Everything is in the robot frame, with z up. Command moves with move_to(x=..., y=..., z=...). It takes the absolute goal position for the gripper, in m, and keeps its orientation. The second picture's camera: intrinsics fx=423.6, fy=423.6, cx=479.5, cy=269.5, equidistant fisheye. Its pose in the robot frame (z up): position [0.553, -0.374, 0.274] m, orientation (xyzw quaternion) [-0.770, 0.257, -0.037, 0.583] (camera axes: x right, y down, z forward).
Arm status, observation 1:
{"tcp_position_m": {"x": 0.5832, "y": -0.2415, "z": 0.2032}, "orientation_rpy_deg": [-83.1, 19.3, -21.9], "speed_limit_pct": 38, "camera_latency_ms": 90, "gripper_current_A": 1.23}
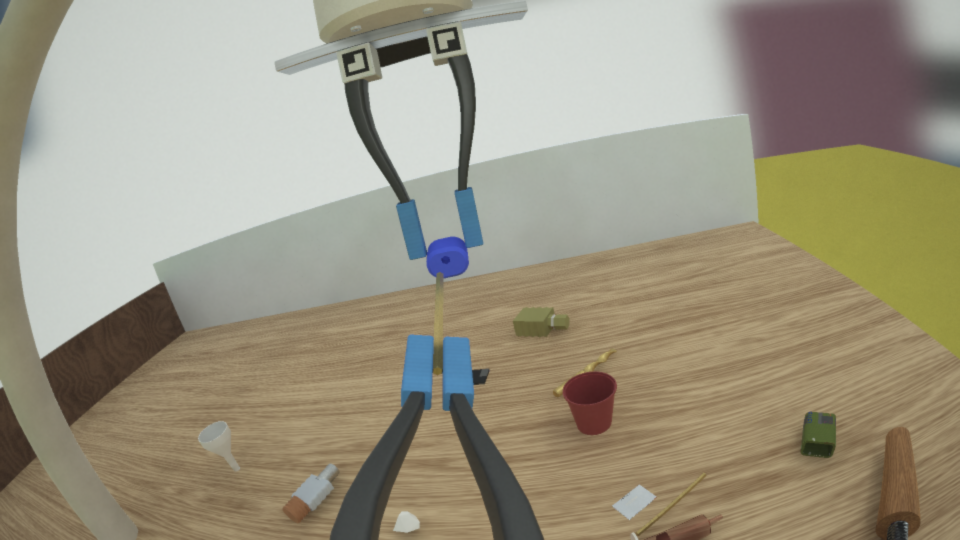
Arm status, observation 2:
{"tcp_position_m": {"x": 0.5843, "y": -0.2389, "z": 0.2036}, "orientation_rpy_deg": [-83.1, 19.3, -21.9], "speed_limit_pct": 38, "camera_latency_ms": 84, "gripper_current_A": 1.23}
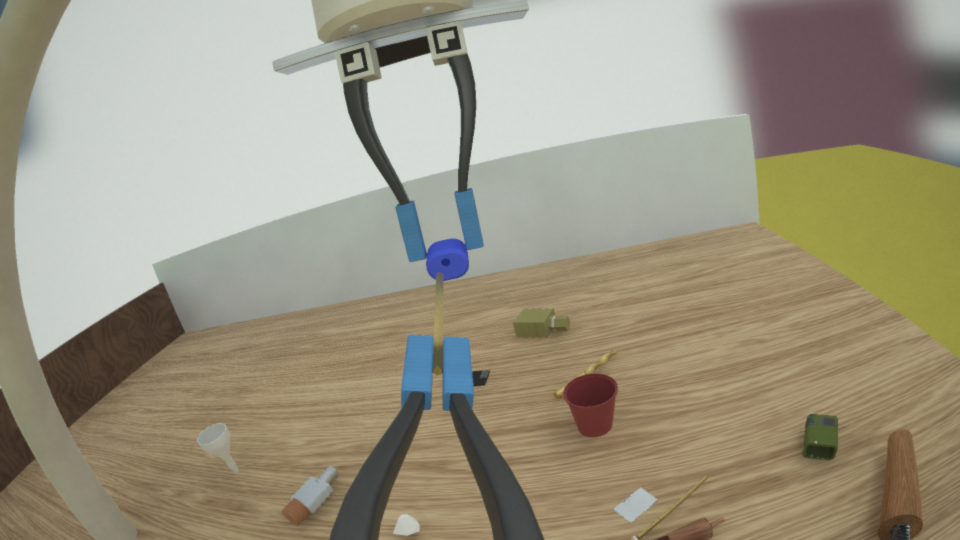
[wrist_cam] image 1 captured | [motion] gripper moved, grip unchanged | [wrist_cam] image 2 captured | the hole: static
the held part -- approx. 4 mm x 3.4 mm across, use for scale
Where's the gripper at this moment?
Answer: {"x": 0.5843, "y": -0.2389, "z": 0.2036}
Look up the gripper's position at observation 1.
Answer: {"x": 0.5832, "y": -0.2415, "z": 0.2032}
